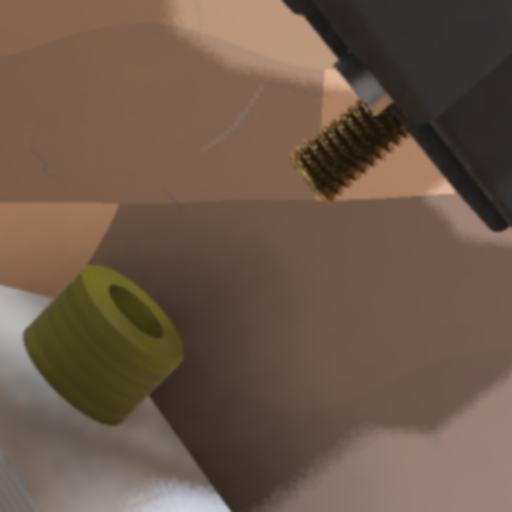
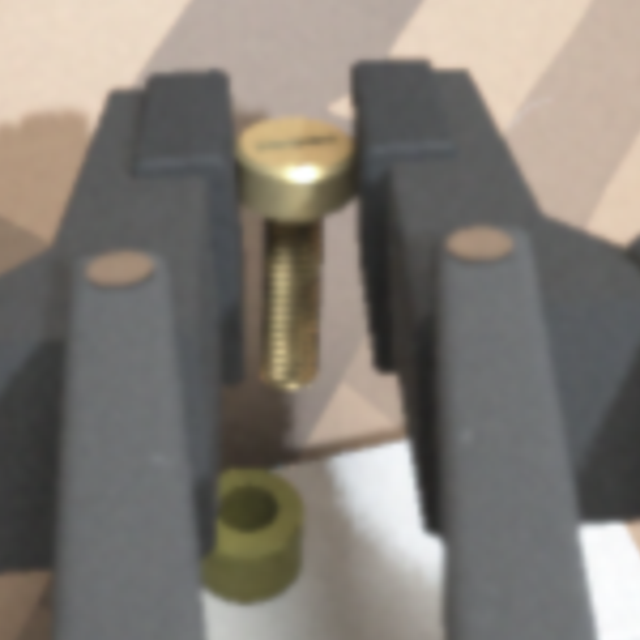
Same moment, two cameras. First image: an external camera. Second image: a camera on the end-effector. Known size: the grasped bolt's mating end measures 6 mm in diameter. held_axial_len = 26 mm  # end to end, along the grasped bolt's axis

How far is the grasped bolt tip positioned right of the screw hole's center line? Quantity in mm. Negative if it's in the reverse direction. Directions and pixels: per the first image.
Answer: 2.8
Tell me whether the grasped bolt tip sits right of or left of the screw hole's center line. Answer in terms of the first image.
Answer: right
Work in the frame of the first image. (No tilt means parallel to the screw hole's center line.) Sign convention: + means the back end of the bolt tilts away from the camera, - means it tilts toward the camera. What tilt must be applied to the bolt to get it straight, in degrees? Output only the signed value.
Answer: -6.1
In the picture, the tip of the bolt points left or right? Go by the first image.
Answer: left
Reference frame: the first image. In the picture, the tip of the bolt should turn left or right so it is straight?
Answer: right
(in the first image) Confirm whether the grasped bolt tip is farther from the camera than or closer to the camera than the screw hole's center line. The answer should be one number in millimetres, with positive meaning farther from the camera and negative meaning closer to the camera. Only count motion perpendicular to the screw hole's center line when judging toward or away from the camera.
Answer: -2.8
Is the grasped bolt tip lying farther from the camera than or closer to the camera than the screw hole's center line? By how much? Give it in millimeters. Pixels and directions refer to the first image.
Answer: closer, 2.8 mm
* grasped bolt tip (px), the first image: (308, 180)
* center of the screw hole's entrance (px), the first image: (136, 311)
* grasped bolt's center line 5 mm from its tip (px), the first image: (352, 143)
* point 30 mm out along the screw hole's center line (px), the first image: (364, 76)
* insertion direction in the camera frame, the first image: [-0.69, 0.71, 0.17]
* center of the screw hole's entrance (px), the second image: (248, 508)
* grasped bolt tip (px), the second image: (289, 372)
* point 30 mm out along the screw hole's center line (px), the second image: (249, 300)
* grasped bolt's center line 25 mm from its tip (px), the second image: (296, 151)
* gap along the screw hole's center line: 20.5 mm
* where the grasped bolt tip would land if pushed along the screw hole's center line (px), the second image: (285, 509)
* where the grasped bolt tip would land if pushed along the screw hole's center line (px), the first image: (151, 340)
